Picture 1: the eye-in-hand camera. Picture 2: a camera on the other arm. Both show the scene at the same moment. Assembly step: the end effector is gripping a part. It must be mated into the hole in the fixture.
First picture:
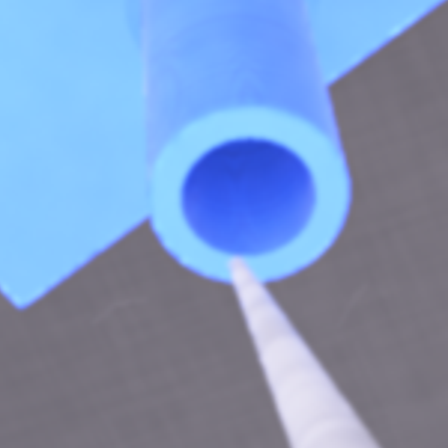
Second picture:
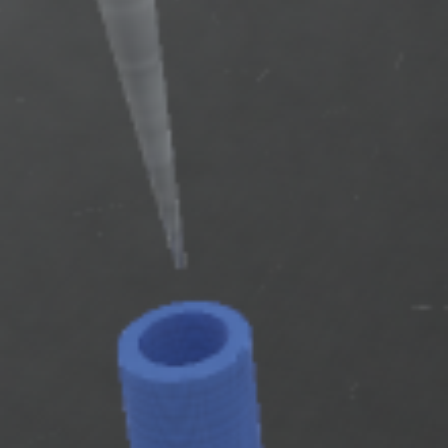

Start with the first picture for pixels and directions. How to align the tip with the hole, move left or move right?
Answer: right
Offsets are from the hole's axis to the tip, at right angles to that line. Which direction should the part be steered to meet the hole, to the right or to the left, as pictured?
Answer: It should be steered to the right.
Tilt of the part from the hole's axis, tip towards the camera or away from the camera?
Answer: away
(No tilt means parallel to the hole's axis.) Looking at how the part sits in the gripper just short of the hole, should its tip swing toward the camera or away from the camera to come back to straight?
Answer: Its tip should swing 5° toward the camera.
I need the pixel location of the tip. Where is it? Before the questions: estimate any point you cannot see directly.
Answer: (236,264)
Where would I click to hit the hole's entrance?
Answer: (248,197)
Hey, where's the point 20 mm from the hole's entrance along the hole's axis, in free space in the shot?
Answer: (261,296)
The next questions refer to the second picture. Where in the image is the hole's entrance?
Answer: (184,338)
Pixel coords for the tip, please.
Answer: (180,264)
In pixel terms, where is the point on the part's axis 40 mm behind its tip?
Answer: (136,46)
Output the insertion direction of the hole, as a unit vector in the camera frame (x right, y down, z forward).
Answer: [0.03, 0.92, 0.39]
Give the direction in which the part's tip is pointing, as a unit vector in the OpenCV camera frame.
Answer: [0.05, 0.84, 0.54]
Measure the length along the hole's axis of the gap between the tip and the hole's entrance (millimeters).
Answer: 11.7 mm
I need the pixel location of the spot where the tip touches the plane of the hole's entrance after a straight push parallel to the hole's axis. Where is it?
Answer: (188,329)
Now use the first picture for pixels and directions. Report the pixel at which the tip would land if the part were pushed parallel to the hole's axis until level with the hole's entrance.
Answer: (230,208)
